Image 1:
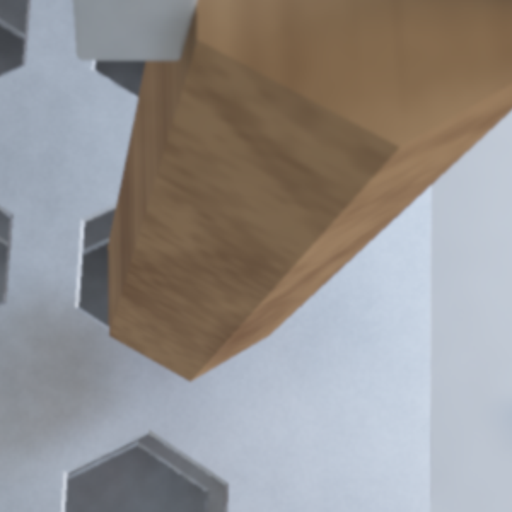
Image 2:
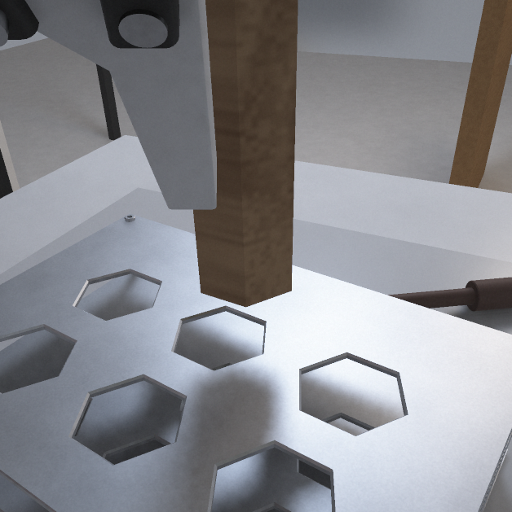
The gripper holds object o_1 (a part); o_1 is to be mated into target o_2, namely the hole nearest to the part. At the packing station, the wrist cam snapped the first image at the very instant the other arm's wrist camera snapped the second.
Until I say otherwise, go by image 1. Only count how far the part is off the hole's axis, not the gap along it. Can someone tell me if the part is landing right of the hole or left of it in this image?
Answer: It's landing right of it.
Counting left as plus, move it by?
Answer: 3.1 mm
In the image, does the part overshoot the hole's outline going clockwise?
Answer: No.
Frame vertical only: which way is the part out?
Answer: Toward the bottom
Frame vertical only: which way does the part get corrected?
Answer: Toward the top
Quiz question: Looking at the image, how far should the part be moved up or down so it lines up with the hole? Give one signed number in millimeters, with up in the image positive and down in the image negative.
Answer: +10.4 mm
